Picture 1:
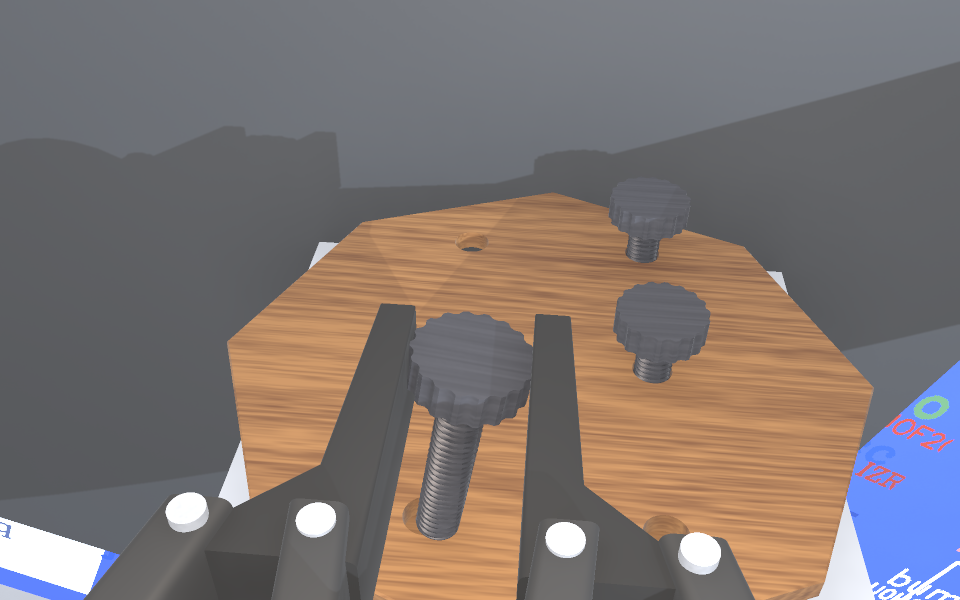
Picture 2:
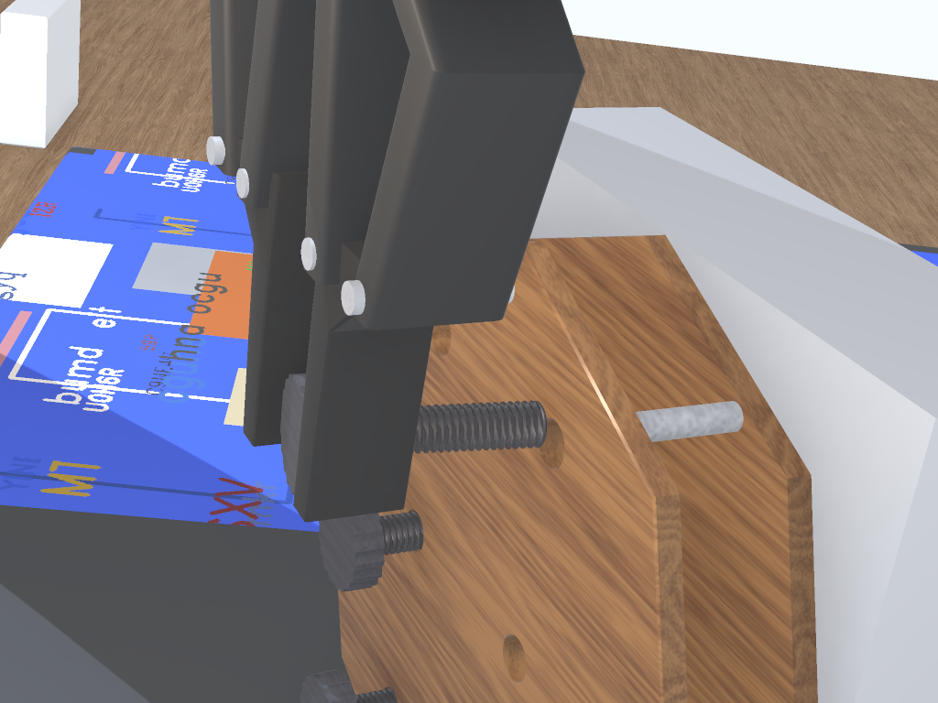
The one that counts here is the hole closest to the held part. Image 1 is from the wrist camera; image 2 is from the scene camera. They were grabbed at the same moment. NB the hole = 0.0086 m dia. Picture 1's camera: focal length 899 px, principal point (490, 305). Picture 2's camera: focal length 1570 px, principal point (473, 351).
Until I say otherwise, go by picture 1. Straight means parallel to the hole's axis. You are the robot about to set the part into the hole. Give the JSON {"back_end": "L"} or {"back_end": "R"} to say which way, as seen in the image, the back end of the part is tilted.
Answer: {"back_end": "R"}
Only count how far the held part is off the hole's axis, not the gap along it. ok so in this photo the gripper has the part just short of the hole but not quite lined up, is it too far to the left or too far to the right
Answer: too far to the right
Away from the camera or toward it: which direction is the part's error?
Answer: Toward the camera.
